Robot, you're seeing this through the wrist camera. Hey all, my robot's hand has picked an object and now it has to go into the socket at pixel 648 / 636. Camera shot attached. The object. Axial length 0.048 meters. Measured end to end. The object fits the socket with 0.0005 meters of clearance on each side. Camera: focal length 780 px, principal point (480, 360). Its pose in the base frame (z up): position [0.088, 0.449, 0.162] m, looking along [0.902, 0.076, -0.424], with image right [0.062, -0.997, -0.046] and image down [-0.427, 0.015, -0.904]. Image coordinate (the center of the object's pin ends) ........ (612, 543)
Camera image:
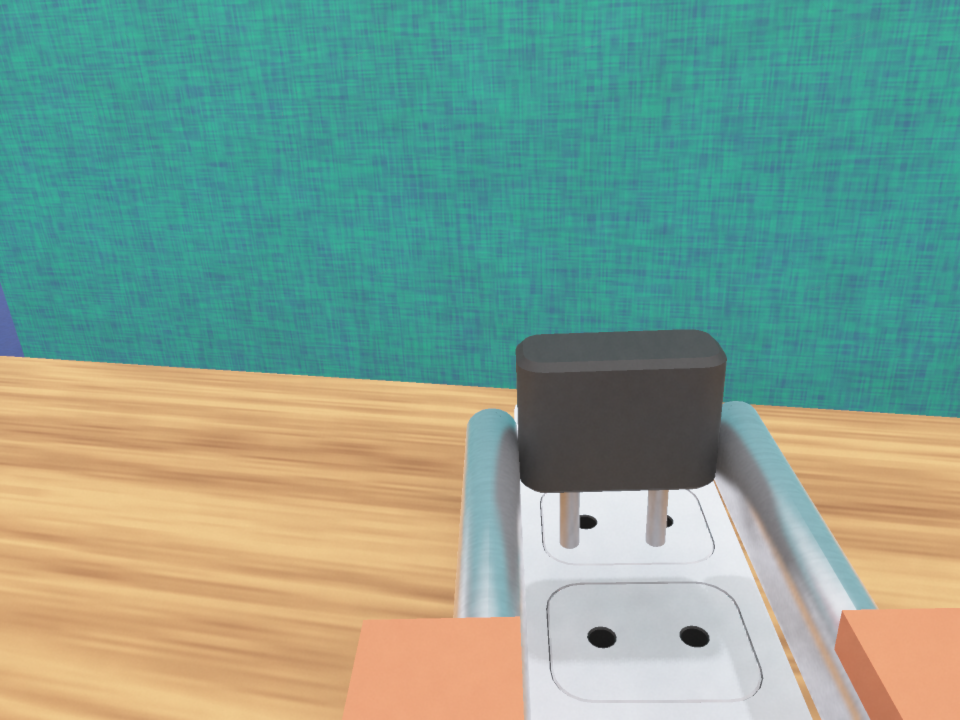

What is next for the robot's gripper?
Move the object 8 mm right and 17 mm closer to the camera. Then push it straight in.
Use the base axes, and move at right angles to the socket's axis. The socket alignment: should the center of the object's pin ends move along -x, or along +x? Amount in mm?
-x, 18 mm
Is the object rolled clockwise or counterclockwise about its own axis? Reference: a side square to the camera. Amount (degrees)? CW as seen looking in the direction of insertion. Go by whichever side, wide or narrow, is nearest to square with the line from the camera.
Counterclockwise, 9°
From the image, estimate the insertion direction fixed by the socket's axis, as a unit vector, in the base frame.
[0.00, 0.00, -1.00]
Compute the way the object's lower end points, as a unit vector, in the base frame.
[0.00, 0.00, -1.00]
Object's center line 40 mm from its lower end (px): (617, 383)
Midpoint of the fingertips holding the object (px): (610, 439)
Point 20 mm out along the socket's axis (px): (652, 559)
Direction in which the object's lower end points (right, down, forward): [0.05, 0.90, 0.42]
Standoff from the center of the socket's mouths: 10 mm
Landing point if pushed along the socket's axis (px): (611, 578)
